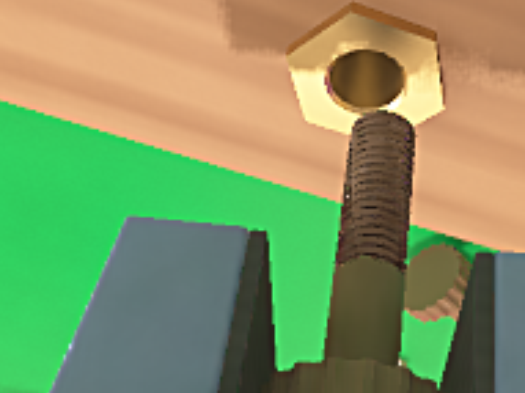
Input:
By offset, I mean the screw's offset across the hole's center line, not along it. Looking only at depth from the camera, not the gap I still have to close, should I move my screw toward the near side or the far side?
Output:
Toward the far side.
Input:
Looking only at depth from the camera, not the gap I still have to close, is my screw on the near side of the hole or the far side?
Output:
It's on the near side.
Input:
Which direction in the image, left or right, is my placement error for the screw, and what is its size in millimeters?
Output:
Right, 2.1 mm
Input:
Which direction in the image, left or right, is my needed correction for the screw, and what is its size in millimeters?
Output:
Left, 2.1 mm
